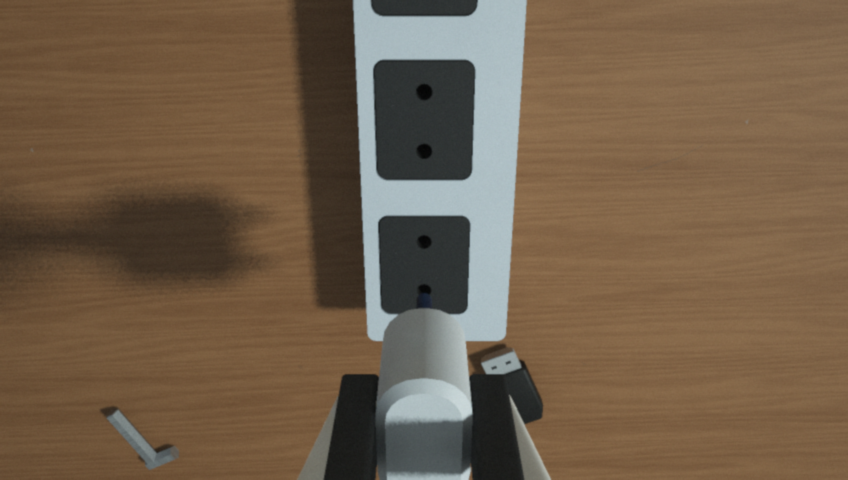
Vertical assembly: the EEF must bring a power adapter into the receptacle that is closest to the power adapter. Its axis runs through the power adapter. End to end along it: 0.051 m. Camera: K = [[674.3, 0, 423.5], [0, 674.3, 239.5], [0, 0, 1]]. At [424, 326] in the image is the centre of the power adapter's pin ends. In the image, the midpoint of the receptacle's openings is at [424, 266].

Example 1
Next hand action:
It's lined up and straight, so push it straight in.

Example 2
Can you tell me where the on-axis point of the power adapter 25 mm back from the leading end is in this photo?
[424, 379]

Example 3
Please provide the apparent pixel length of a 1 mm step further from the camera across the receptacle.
2.6

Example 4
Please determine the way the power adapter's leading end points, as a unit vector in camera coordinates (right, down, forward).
[0.00, -0.43, 0.90]

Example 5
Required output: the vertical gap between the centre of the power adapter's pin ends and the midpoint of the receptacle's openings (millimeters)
38.4

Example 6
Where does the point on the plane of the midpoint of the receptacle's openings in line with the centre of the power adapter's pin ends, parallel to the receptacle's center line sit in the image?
[424, 265]

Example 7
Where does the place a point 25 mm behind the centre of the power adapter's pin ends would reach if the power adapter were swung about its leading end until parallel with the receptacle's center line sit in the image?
[424, 379]

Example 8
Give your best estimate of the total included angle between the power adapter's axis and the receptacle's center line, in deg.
0
